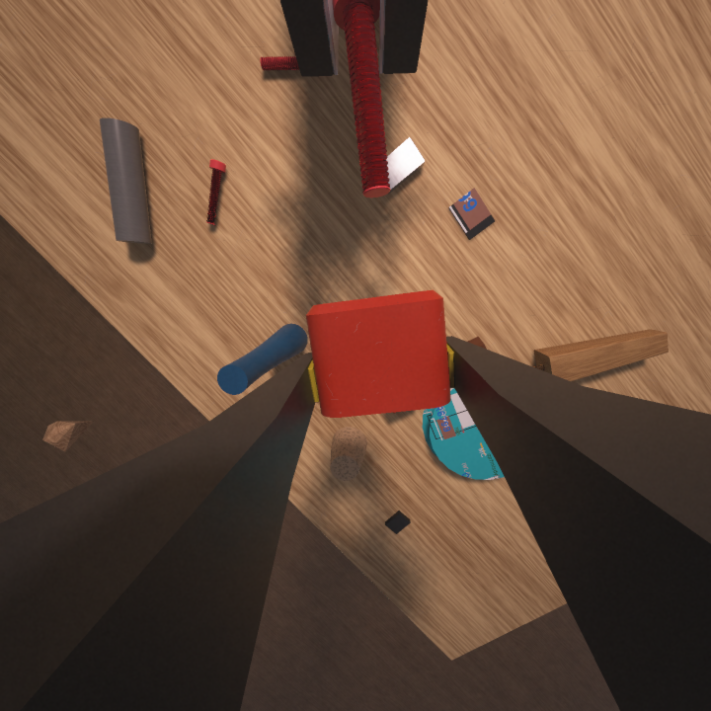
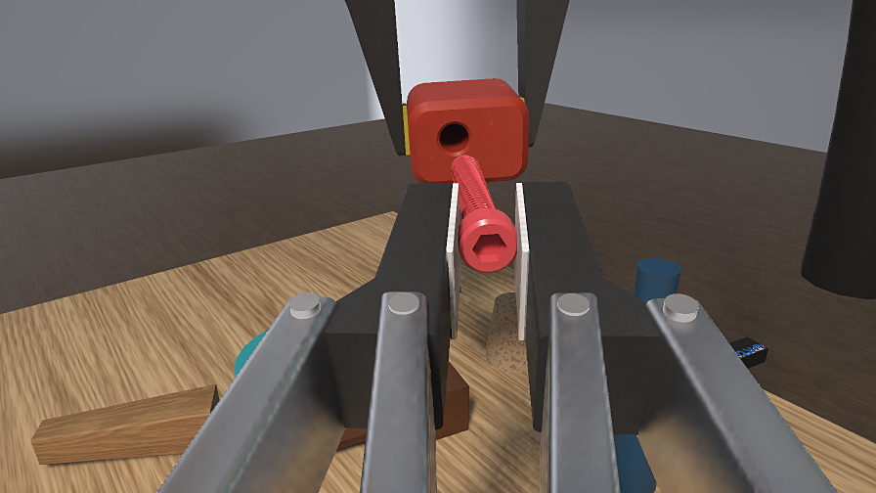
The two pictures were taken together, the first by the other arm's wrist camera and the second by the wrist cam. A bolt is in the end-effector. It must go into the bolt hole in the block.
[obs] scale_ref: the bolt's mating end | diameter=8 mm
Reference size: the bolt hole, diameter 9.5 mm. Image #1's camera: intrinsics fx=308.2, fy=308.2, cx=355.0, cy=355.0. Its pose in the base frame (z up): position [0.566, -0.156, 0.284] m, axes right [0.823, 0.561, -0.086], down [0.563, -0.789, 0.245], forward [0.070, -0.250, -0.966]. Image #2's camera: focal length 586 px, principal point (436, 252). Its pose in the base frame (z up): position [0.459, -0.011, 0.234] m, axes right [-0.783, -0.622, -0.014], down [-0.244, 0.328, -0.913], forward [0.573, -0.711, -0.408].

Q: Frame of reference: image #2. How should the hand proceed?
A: It's lined up and straight, so slide it straight in.
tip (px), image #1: (376, 193)
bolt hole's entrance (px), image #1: (389, 295)
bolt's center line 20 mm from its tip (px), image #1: (368, 113)
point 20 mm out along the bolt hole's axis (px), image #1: (381, 224)
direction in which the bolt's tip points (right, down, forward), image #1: [0.13, 0.98, 0.18]
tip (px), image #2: (464, 168)
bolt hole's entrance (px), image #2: (454, 139)
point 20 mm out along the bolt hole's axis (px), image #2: (460, 158)
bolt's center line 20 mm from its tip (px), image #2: (473, 194)
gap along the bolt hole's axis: 28.4 mm
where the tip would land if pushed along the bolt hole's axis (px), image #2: (455, 139)
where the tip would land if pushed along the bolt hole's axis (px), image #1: (387, 295)

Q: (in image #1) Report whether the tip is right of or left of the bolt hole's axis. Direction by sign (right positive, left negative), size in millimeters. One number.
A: -0.4
